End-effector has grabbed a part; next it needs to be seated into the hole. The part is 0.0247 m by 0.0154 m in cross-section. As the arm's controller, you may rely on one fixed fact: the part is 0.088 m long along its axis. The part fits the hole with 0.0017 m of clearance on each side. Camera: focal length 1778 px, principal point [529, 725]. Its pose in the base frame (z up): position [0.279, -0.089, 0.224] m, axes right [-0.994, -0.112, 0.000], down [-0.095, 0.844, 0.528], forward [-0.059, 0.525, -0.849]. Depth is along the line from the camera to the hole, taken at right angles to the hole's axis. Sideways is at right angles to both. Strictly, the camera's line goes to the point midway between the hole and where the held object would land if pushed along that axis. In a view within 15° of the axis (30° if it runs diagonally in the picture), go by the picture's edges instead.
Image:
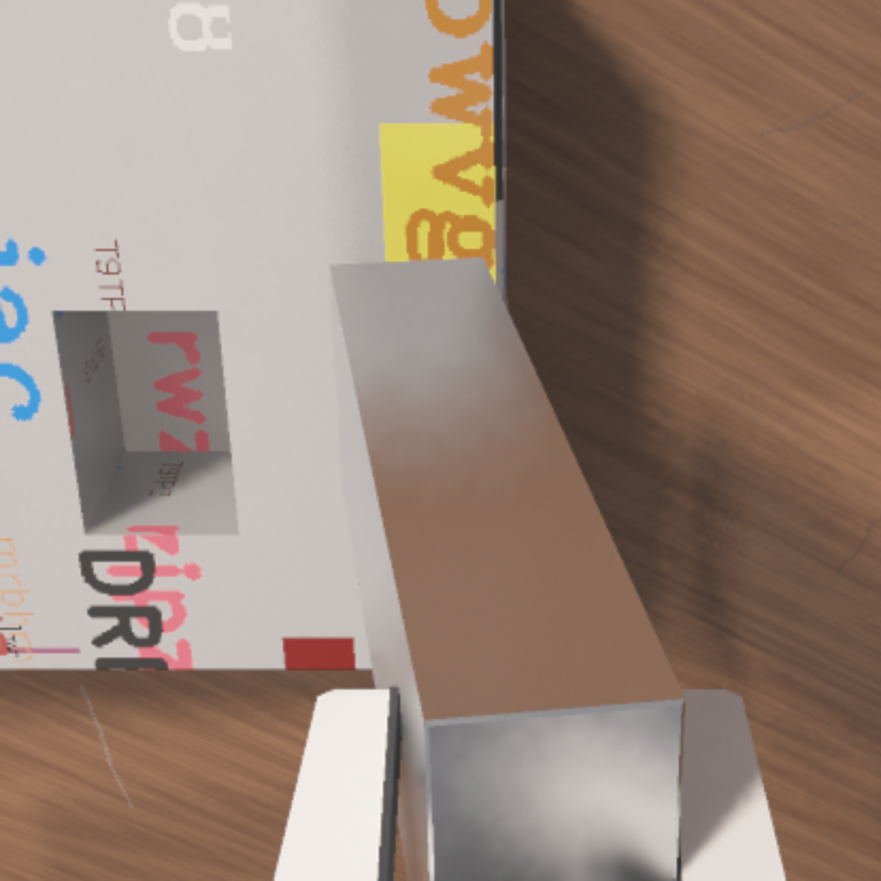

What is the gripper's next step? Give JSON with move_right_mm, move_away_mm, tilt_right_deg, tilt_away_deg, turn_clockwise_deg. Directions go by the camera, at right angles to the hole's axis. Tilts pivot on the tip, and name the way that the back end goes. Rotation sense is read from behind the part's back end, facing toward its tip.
{"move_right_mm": -25.2, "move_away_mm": 24.5, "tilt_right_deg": -8, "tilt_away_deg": 4, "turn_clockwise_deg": 0}

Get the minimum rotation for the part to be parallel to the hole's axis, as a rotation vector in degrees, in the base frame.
[-1, 9, 0]

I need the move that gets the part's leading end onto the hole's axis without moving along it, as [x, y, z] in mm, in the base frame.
[30.6, 17.2, 0.0]

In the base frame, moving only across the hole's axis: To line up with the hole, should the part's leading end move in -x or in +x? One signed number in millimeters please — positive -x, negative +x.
-30.6

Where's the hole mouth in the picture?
[148, 426]

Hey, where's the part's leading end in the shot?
[410, 378]

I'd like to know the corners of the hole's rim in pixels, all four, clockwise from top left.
[51, 310], [217, 310], [239, 534], [84, 534]

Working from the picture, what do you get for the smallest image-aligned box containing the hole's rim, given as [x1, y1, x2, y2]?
[51, 310, 239, 534]

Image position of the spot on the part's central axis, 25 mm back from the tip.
[438, 474]

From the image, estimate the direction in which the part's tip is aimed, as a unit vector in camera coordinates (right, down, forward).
[-0.16, -0.52, 0.84]

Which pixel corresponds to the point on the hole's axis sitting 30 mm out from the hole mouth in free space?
[95, 538]

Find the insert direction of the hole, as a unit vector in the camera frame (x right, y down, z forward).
[0.00, -0.53, 0.85]

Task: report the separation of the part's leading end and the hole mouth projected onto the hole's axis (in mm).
20.4

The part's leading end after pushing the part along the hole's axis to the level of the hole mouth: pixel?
[420, 313]

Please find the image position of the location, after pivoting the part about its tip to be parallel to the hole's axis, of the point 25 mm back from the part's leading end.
[395, 477]

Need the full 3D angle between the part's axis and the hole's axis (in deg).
9
